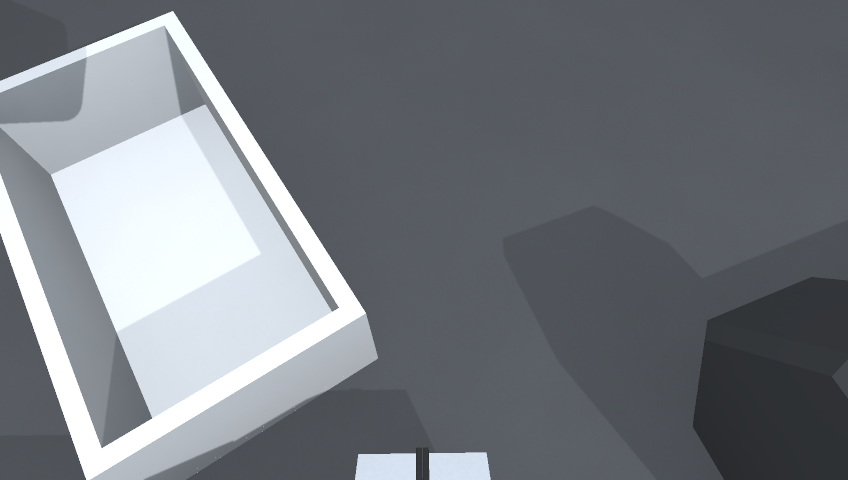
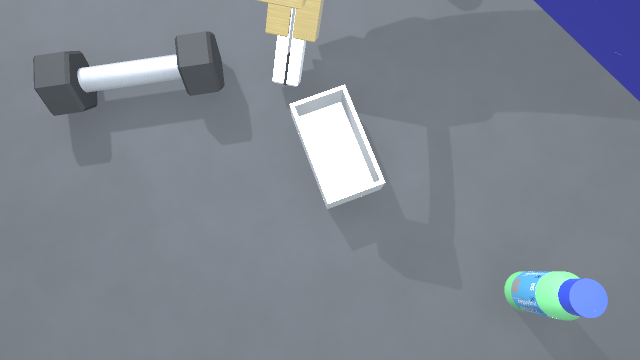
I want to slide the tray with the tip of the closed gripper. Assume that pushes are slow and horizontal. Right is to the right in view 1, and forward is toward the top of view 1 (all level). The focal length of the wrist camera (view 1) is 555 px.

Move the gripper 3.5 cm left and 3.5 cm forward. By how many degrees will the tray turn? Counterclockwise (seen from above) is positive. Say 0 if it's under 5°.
0
